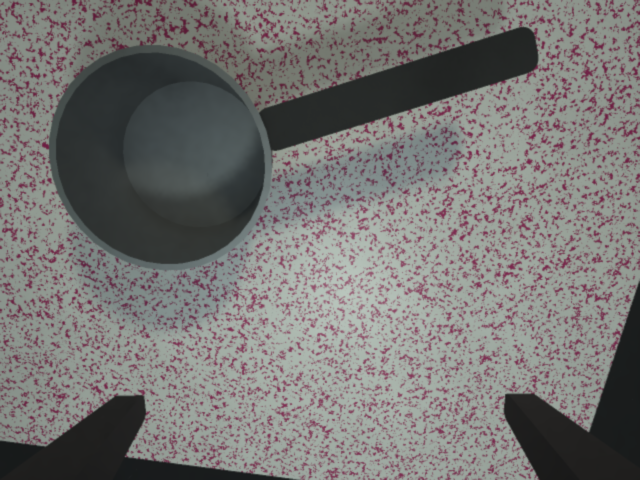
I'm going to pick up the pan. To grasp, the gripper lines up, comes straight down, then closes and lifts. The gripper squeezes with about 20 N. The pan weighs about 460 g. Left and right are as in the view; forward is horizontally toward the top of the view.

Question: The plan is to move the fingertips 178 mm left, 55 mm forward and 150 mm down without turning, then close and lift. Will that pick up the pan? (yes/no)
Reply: yes
